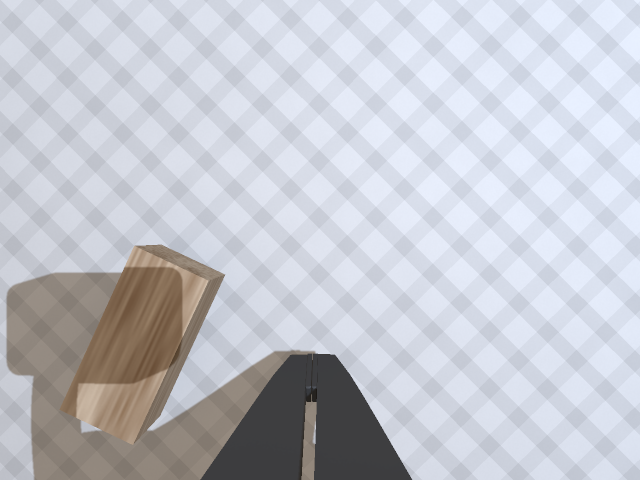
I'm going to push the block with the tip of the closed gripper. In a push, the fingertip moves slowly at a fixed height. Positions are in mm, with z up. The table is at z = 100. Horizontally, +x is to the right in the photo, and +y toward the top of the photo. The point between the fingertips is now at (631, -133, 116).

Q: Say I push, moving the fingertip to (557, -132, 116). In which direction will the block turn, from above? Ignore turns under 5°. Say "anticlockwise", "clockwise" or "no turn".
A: clockwise

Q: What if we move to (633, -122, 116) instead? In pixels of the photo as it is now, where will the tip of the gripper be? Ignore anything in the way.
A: (319, 332)

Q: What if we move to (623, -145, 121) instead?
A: (292, 395)
